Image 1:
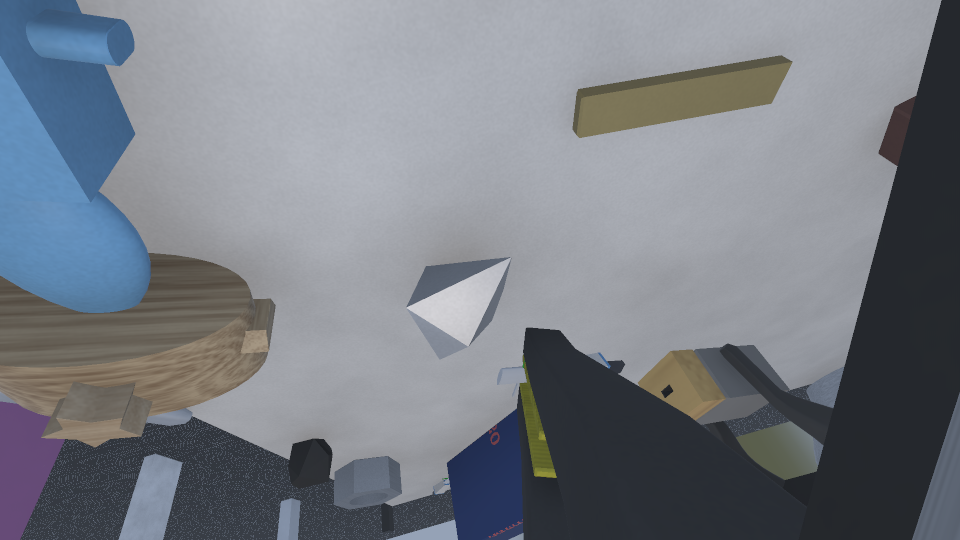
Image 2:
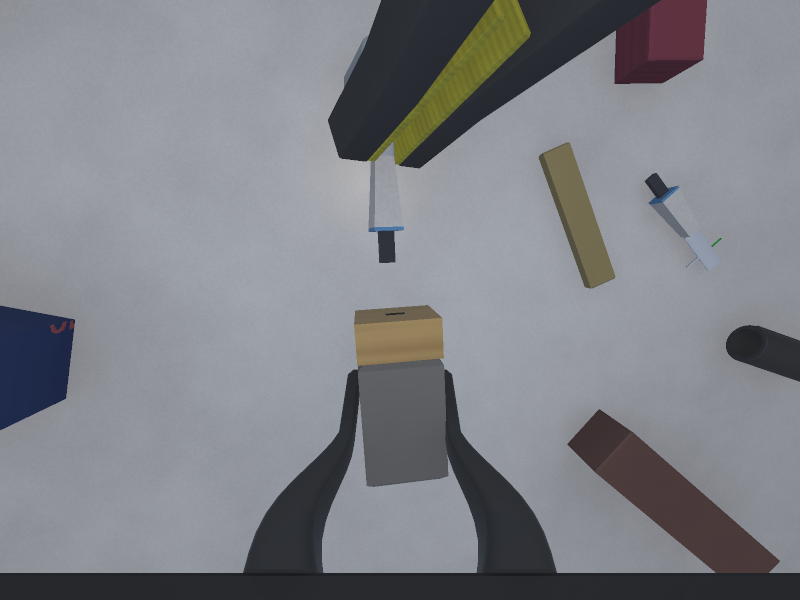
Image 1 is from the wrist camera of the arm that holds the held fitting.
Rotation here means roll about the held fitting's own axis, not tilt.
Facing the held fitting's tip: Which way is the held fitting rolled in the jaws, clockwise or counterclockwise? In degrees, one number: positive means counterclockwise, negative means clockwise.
21
